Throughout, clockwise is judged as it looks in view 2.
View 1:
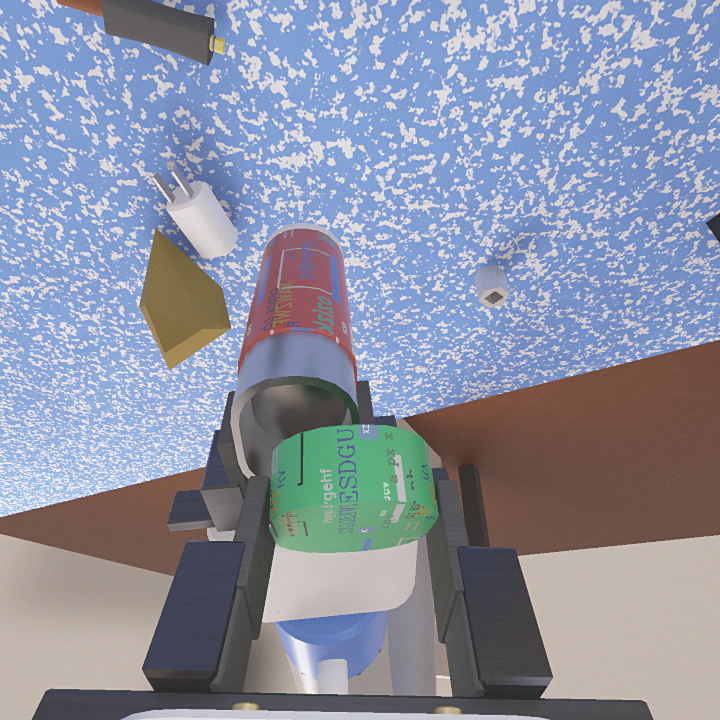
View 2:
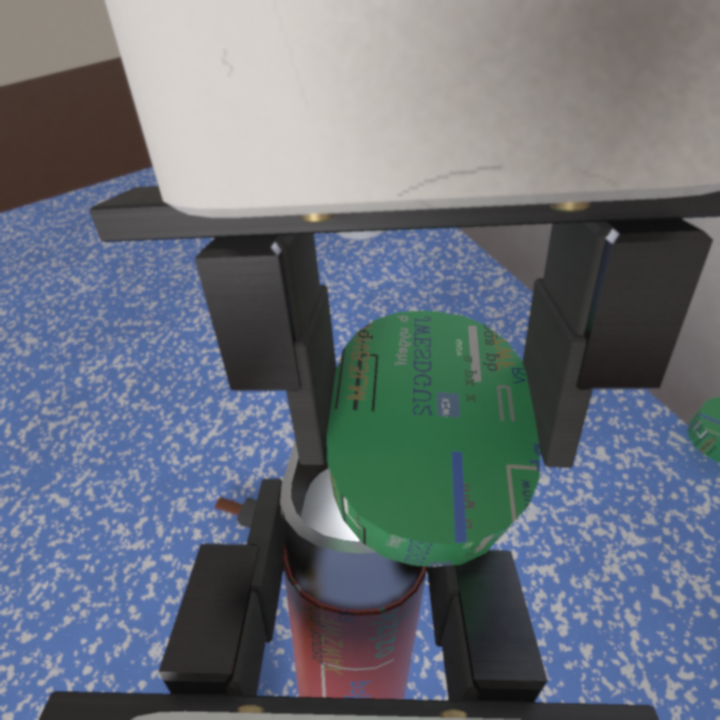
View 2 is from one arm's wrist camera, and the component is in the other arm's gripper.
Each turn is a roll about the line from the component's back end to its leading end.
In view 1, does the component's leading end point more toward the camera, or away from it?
away
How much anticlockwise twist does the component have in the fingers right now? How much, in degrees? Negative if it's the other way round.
-1.8
